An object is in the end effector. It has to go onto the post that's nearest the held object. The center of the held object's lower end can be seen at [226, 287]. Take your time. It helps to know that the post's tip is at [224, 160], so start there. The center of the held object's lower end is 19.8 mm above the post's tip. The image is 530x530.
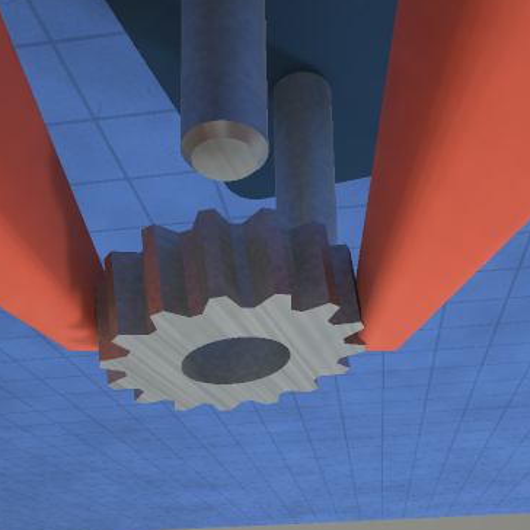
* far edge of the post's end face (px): [224, 181]
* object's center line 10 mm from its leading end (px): [235, 354]
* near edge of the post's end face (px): [224, 137]
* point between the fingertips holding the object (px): [233, 322]
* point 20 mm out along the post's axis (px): [225, 287]
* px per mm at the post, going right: 7.0
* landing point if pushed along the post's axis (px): [225, 162]
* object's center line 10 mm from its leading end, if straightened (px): [226, 355]

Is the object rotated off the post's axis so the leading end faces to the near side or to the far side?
far side

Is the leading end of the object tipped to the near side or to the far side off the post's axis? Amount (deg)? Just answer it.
3° to the far side

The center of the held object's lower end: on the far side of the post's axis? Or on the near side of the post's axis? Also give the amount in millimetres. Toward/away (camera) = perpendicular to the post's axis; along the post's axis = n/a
0 mm

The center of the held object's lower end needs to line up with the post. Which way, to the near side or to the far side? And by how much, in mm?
0 mm

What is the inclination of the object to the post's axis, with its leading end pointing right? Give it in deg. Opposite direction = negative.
-6
